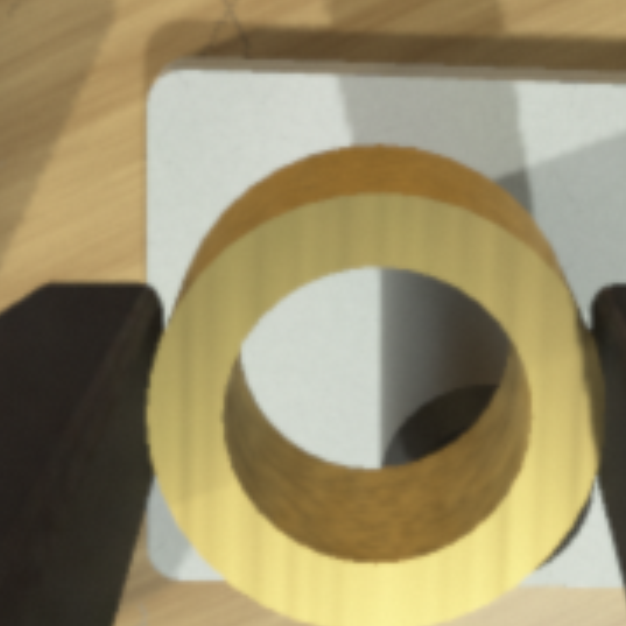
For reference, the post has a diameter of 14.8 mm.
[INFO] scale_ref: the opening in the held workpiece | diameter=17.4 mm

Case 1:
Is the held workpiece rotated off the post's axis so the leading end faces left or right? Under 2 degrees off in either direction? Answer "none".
none

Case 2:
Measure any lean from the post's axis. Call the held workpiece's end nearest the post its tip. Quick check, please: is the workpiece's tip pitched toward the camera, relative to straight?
No

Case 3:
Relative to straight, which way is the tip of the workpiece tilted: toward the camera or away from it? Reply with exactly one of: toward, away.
away

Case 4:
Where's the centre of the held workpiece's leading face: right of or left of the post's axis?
Left

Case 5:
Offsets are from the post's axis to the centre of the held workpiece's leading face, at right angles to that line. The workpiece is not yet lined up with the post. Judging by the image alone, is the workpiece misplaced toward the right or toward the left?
Toward the left

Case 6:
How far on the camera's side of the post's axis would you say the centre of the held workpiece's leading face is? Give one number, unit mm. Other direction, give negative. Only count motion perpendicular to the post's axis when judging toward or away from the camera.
+12.8

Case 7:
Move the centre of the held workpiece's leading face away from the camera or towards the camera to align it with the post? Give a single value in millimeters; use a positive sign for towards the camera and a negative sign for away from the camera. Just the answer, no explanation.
-12.8
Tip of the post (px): [488, 497]
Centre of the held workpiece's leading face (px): [375, 339]
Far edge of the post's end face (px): [492, 570]
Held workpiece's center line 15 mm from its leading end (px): [378, 413]
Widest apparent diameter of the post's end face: 160 px
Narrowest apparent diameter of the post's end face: 145 px
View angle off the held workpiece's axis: 16.0 degrees
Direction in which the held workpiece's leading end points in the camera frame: [-0.07, -0.18, 0.98]
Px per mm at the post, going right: 14.8
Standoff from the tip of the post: 2.5 mm
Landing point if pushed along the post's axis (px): [375, 326]
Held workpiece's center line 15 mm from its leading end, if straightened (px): [374, 434]
